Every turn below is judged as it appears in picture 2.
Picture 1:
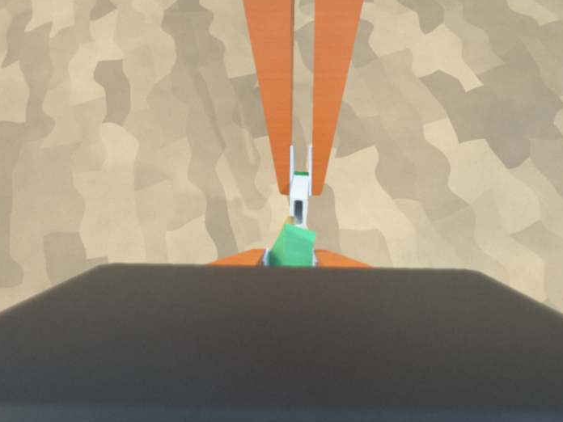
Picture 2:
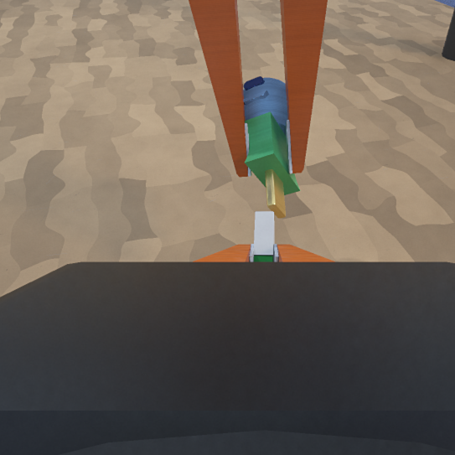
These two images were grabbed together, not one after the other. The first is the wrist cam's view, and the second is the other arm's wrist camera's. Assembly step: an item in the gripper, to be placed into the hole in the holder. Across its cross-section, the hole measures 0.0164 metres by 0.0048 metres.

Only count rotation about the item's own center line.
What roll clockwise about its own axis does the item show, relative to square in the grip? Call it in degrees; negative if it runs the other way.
-22

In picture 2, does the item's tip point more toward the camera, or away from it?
Toward

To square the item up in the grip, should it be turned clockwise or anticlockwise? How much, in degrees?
Clockwise, 22°
